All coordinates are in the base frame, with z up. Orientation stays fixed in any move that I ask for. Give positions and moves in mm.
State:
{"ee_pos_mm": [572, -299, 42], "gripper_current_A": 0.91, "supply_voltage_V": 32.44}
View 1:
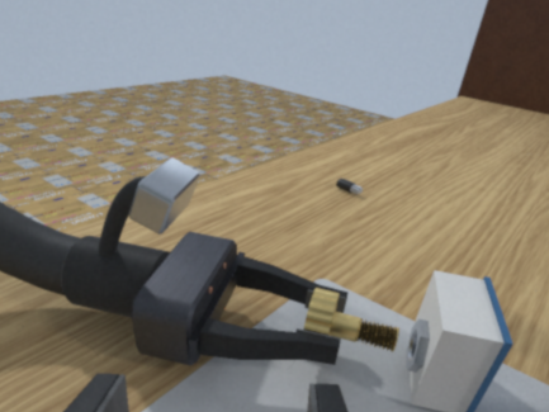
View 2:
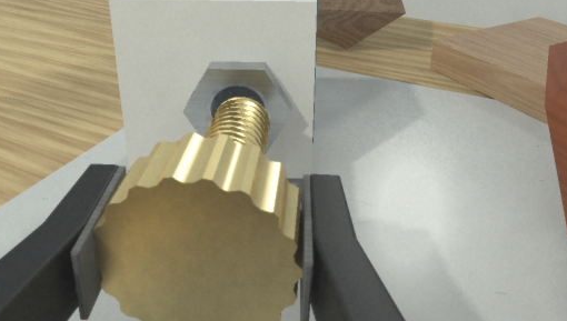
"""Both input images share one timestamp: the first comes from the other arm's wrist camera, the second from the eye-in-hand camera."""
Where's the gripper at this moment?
[572, -299, 42]
